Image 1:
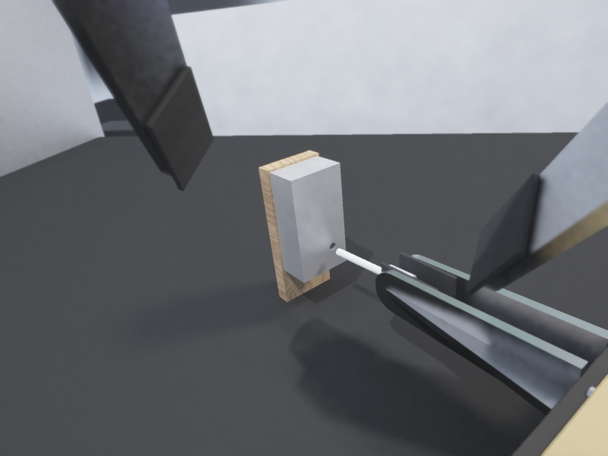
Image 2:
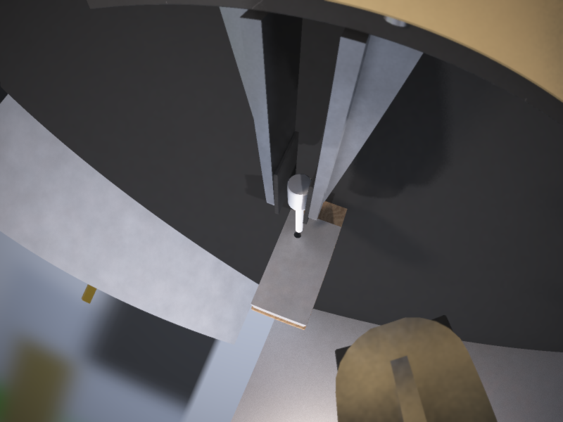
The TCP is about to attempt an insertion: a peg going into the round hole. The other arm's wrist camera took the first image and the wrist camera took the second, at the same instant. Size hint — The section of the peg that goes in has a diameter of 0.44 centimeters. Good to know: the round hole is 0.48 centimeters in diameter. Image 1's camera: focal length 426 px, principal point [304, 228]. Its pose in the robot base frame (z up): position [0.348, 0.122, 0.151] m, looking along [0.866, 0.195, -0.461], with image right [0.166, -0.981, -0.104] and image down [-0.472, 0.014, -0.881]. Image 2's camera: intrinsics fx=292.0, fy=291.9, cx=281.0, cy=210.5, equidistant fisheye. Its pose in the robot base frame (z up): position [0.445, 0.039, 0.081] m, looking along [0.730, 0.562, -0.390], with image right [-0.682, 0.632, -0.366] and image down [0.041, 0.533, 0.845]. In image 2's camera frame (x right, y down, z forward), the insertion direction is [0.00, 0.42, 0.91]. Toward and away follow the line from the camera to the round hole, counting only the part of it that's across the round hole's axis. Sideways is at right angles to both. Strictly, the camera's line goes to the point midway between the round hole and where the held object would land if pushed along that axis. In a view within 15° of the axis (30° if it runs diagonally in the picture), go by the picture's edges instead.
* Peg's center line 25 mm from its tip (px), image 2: [299, 211]
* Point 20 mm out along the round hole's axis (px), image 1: [355, 258]

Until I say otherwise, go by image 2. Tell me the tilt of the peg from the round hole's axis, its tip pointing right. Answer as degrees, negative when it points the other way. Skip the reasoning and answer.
2.9

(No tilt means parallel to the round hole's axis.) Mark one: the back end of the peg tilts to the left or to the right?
left
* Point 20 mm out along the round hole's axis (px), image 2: [299, 222]

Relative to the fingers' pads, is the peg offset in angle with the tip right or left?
Right
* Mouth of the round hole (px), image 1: [332, 246]

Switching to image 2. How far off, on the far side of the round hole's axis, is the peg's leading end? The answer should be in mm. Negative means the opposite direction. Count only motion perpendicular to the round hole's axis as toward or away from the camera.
1.8
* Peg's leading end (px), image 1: [338, 251]
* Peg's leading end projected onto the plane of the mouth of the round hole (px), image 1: [333, 248]
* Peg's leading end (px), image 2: [299, 229]
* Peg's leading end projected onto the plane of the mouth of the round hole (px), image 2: [298, 232]
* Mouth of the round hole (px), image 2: [297, 234]
